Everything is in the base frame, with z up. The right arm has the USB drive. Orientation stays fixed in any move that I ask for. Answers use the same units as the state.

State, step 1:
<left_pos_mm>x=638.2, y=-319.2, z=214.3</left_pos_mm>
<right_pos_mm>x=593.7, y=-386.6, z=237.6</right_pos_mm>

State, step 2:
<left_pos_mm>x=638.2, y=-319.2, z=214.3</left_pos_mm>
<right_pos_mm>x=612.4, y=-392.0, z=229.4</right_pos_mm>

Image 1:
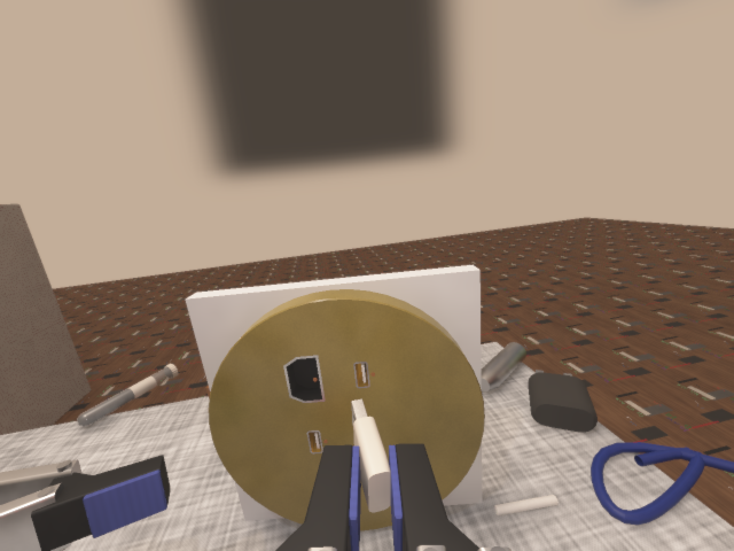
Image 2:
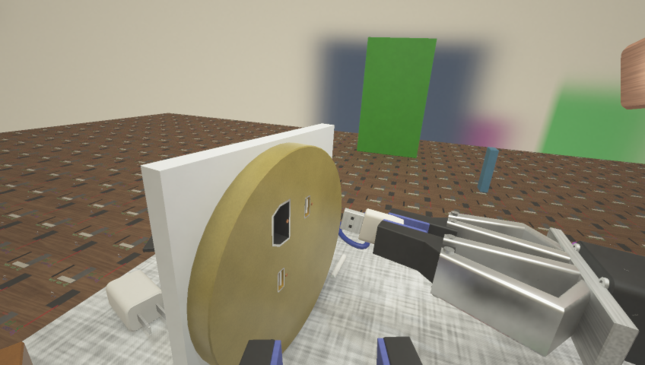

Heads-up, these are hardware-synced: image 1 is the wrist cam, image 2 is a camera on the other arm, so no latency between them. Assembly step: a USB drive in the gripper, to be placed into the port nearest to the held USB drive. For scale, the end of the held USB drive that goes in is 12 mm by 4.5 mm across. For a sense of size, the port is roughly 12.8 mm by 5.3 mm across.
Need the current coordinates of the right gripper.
x=612.4, y=-392.0, z=229.4
